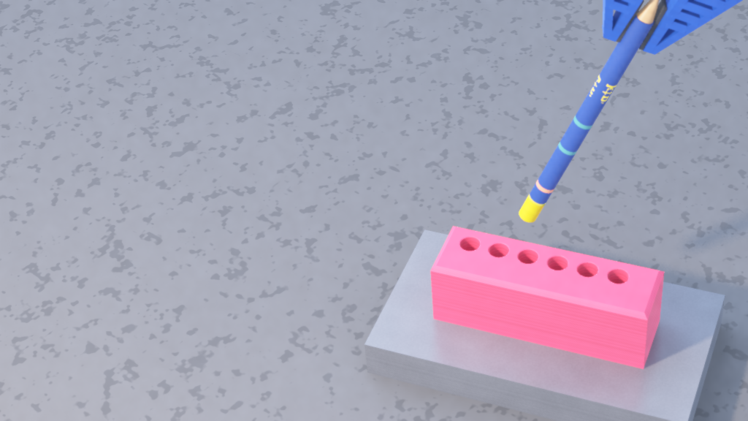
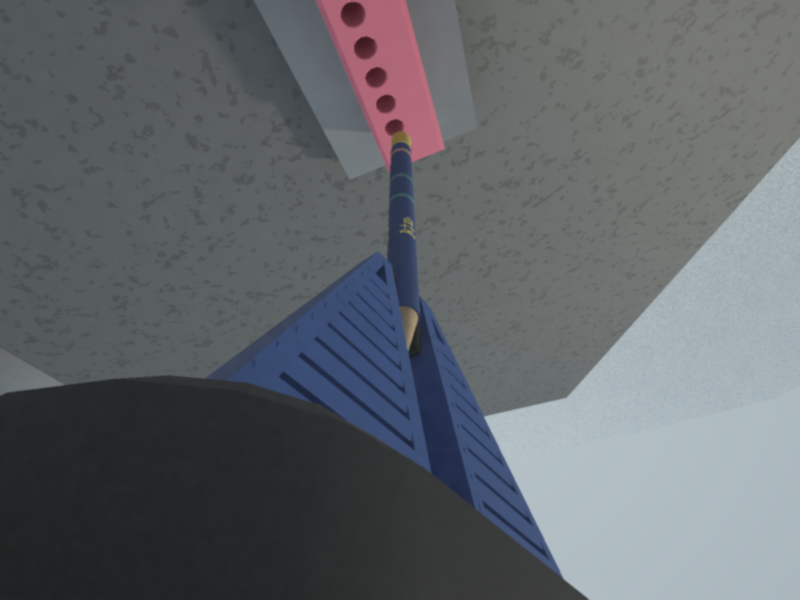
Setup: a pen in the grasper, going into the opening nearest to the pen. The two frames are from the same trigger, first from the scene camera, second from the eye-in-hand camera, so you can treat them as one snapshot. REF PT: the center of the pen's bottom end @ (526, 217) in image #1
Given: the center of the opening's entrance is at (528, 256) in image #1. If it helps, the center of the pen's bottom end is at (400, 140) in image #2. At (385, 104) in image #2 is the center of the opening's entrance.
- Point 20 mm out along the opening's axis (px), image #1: (528, 221)
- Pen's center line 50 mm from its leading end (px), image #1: (578, 129)
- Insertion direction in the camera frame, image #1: [0.07, 0.74, 0.67]
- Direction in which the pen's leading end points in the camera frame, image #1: [-0.33, 0.68, 0.65]
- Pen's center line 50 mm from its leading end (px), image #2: (401, 199)
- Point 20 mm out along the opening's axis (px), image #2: (397, 135)
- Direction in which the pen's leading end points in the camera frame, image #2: [0.01, -0.62, 0.79]
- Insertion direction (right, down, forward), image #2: [-0.23, -0.82, 0.53]
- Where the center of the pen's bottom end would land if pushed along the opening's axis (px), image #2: (387, 105)
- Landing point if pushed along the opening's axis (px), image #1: (526, 256)
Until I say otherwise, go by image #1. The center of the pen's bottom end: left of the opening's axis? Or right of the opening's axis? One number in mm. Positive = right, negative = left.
-1
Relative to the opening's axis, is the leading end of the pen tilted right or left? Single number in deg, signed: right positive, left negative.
-24
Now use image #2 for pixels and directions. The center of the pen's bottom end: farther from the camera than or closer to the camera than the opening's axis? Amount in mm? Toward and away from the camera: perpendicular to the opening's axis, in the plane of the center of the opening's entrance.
Farther, 1 mm
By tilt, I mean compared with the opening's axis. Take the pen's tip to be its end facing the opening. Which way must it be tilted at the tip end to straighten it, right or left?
left
